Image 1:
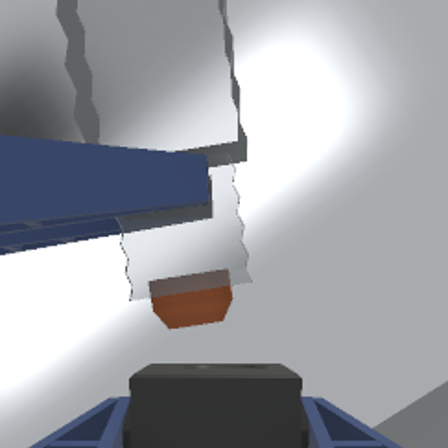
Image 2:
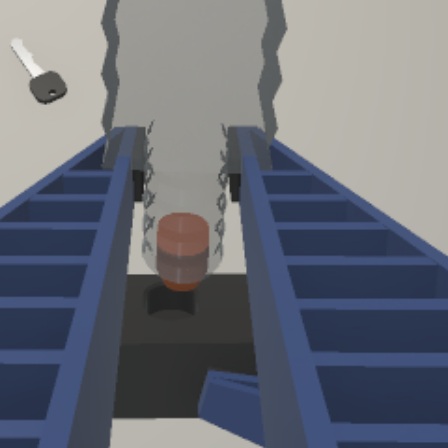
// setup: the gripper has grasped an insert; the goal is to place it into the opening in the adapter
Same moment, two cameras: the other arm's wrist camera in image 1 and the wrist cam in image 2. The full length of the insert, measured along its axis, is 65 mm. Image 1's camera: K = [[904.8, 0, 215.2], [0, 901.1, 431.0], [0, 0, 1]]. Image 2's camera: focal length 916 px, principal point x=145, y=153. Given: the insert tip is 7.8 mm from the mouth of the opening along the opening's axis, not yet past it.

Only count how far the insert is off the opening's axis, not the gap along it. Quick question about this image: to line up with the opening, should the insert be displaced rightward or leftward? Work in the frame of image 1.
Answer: It should be displaced rightward.
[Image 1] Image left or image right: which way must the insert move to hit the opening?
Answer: Image right
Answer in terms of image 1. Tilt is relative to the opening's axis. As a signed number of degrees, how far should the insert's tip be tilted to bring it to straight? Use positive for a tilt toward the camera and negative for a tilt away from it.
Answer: +2°
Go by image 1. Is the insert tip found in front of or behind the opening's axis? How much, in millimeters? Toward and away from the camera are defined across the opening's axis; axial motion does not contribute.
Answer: In front, 2 mm
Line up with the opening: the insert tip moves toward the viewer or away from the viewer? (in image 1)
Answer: Away
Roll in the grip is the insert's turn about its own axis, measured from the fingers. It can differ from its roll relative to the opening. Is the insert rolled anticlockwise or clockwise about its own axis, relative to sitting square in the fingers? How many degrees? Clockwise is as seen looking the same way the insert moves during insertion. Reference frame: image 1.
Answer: 0°
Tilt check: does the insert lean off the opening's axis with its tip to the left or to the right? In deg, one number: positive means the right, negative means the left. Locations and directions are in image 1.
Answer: 9
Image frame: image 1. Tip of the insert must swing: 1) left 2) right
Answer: 1
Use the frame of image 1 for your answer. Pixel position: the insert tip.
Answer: x=196, y=324
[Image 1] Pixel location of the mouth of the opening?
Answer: x=225, y=366
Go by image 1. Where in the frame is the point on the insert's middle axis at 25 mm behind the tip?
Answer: x=174, y=186
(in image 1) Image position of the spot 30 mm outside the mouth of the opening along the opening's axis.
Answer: x=225, y=202
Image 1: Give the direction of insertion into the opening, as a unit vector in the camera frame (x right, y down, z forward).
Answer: [0.00, 0.99, 0.12]
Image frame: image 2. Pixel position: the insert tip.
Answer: x=181, y=275
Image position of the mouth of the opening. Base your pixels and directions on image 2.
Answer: x=171, y=299
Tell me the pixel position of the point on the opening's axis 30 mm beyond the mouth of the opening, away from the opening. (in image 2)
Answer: x=169, y=152
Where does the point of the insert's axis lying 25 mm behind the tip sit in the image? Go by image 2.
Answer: x=186, y=154
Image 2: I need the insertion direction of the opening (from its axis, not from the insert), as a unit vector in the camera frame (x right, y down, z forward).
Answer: [0.02, 0.95, 0.31]
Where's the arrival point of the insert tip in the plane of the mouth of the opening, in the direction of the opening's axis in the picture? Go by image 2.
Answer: x=181, y=313
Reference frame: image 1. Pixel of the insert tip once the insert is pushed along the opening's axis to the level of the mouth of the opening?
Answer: x=196, y=367
